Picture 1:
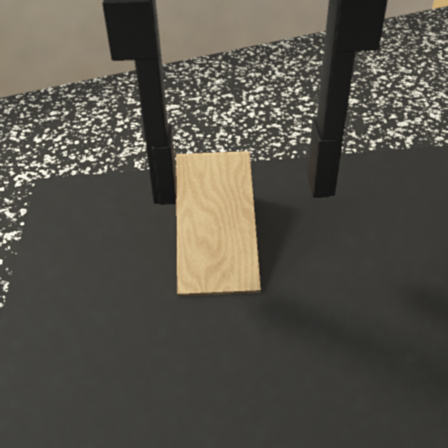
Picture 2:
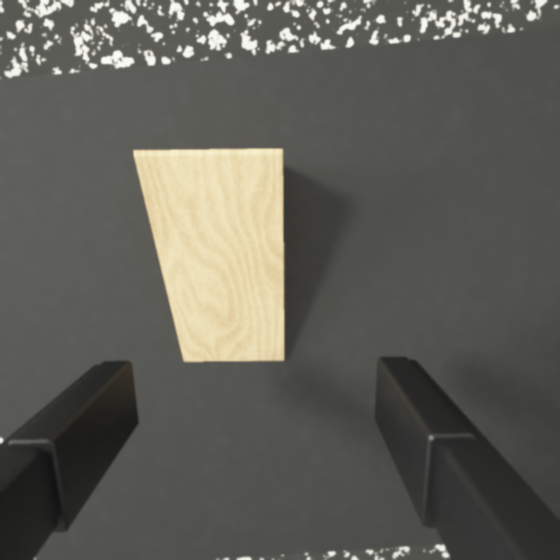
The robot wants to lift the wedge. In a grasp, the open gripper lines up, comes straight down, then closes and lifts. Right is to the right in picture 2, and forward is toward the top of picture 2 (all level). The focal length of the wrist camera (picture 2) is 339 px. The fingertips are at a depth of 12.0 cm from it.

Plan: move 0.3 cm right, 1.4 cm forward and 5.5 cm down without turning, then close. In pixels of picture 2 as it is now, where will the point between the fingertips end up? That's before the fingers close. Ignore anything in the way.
(269, 308)

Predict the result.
A finger hits the wedge on the way in.

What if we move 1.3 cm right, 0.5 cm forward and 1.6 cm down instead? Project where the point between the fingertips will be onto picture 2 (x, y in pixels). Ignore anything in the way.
(290, 359)

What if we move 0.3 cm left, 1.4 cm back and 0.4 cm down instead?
(248, 418)

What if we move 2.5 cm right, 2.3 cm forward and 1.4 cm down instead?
(323, 317)

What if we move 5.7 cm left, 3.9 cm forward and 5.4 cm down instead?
(145, 260)
